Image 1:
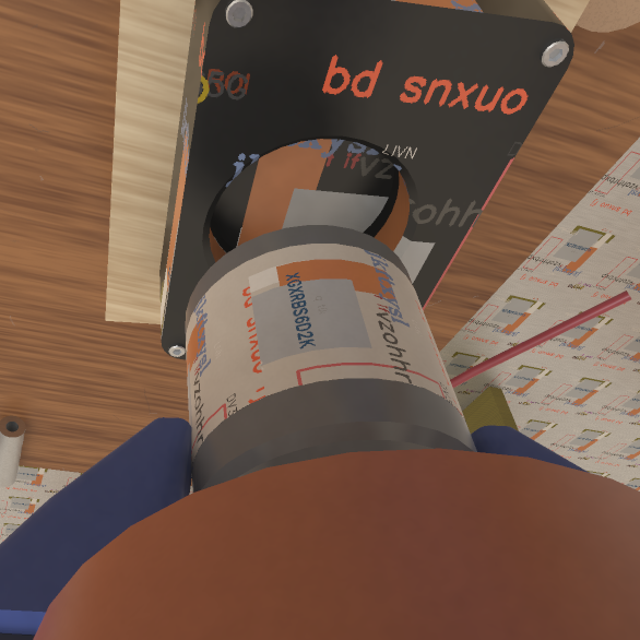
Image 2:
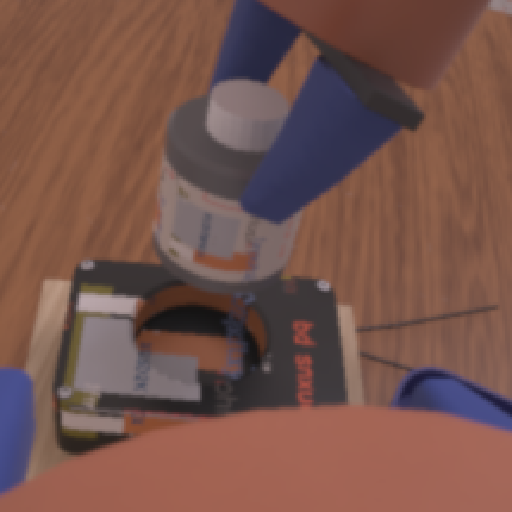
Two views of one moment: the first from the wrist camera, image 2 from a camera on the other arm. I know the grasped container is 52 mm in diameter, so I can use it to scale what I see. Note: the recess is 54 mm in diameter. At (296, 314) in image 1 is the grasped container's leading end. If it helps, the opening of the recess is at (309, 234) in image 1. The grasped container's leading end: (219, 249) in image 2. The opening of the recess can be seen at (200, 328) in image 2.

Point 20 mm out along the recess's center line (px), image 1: (320, 286)
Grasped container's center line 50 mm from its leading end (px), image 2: (242, 139)
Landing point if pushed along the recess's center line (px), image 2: (210, 312)
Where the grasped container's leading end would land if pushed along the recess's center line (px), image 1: (277, 219)
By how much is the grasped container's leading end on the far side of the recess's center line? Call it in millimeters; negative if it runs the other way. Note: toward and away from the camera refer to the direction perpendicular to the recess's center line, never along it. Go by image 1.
-8
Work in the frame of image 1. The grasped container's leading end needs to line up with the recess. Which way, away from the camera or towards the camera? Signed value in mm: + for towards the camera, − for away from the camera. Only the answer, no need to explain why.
-8
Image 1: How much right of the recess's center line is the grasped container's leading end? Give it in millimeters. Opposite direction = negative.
-7
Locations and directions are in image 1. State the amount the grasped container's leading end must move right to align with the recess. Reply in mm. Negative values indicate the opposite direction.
7
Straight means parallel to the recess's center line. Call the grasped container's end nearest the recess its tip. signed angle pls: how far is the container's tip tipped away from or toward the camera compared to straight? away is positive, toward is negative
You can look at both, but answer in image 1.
+3°
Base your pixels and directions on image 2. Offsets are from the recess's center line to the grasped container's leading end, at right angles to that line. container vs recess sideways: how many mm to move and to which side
3 mm, left
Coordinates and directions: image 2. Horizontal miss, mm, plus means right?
3 mm
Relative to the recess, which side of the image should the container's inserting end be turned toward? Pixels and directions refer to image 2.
Right
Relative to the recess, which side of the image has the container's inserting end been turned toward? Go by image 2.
Left
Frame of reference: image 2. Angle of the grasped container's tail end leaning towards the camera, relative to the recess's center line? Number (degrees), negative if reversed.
-1
